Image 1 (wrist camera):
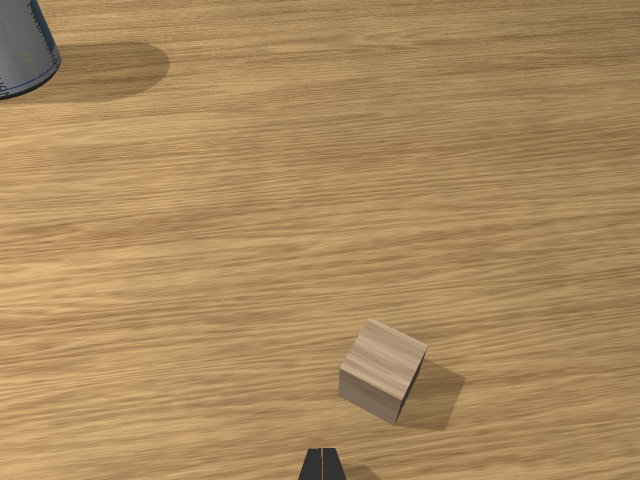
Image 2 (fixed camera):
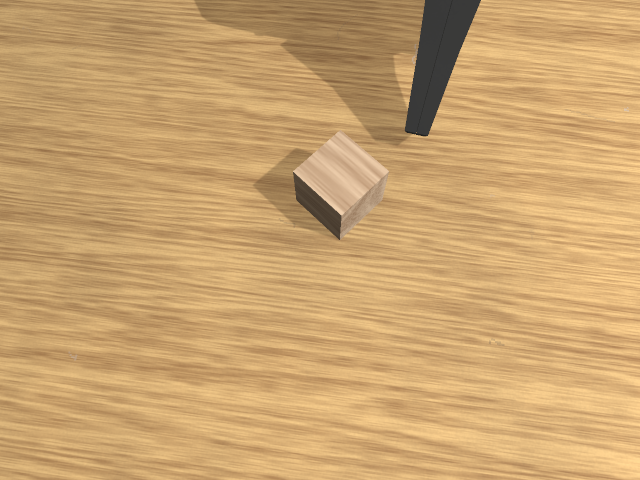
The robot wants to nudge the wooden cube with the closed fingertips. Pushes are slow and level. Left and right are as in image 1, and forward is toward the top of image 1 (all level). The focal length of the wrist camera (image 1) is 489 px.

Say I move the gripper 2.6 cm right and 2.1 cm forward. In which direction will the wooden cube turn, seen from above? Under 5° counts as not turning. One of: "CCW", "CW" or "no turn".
CCW
